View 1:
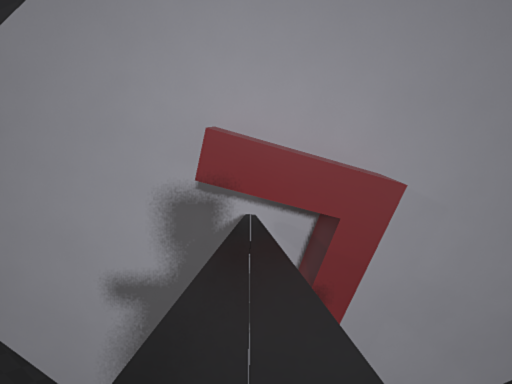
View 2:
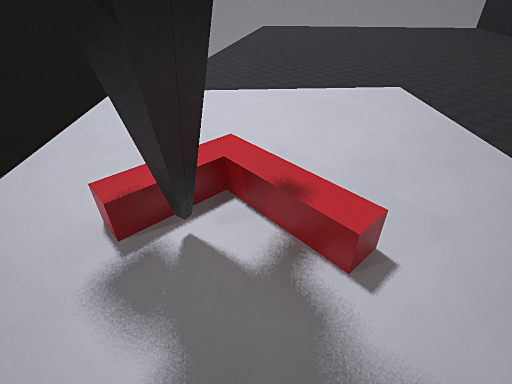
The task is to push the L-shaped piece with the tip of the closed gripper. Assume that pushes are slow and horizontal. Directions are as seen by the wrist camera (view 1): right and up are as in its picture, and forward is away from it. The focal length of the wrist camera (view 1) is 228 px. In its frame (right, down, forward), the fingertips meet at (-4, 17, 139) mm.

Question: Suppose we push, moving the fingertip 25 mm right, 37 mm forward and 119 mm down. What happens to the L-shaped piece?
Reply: It slides along with almost no turn.
